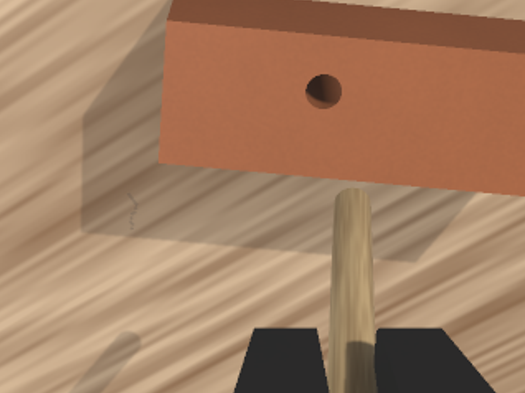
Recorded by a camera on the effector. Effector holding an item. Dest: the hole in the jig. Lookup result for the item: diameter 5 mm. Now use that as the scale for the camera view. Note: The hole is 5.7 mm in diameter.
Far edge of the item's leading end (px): (355, 219)
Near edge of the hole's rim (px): (320, 74)
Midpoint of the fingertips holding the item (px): (343, 368)
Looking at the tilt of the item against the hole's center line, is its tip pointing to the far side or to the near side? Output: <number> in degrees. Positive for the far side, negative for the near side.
-1
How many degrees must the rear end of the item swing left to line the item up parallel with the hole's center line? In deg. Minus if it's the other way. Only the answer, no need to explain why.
-5
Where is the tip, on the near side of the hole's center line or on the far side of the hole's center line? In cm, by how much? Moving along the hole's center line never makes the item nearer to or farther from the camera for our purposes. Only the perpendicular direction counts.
0.8 cm to the far side
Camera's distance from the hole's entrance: 15.9 cm
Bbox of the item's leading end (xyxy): [333, 186, 370, 219]
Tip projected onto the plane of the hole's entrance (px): (339, 135)
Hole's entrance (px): (323, 91)
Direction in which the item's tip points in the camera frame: [0.11, -0.50, 0.86]
